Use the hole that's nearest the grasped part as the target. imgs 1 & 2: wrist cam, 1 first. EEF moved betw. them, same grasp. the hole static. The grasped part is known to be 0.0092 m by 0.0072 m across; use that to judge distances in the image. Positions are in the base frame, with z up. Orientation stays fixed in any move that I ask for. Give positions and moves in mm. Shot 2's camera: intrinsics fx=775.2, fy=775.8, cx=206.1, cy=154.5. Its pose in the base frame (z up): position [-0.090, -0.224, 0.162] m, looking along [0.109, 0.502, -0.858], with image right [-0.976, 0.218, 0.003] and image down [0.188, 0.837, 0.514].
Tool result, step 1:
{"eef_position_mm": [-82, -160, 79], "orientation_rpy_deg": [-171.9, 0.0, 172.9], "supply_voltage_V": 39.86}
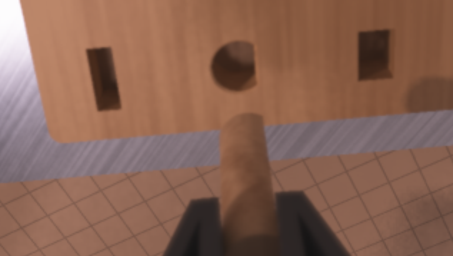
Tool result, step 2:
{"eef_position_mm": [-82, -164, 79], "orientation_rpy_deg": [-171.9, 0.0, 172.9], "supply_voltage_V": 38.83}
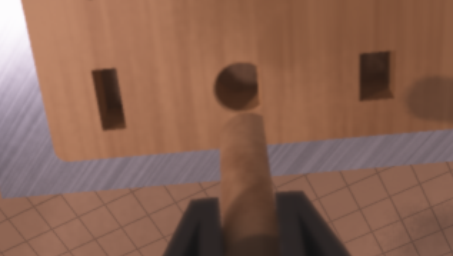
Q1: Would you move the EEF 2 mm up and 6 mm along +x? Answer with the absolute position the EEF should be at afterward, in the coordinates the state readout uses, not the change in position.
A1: [-76, -164, 81]
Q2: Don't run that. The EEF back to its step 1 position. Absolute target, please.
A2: [-82, -160, 79]
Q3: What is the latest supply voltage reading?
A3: 38.83 V
